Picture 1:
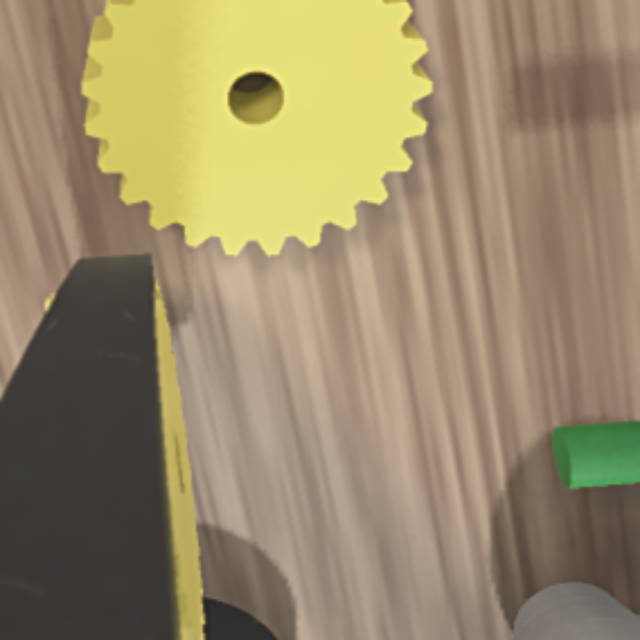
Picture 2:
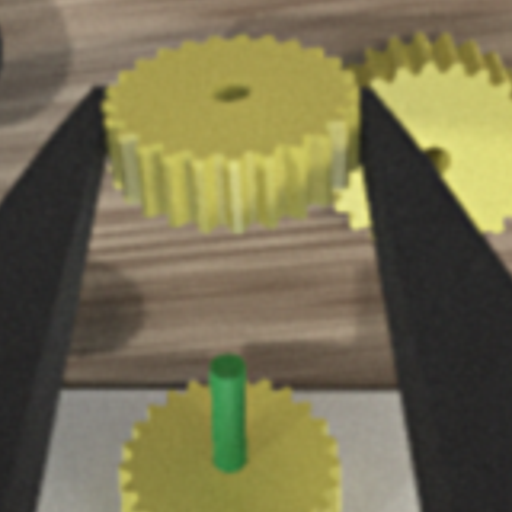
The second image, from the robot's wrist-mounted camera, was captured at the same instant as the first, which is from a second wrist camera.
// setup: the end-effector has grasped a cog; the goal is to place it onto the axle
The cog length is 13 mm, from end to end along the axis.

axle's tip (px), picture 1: (561, 457)
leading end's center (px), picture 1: (179, 462)
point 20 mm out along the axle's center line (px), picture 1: (393, 471)
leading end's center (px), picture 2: (234, 156)
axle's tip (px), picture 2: (227, 366)
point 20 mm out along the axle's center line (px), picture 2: (225, 281)
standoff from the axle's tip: 45.8 mm
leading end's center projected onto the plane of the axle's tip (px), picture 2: (239, 358)
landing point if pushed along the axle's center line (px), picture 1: (556, 430)
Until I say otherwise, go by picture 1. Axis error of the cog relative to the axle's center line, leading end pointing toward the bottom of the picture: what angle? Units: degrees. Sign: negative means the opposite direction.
-2
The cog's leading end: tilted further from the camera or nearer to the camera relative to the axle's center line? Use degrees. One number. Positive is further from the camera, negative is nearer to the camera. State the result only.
-1
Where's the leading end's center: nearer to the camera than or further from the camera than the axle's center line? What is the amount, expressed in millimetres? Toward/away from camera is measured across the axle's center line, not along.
further, 0.3 mm
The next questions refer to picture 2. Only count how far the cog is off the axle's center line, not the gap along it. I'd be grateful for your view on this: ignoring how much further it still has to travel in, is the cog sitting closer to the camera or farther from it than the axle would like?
farther
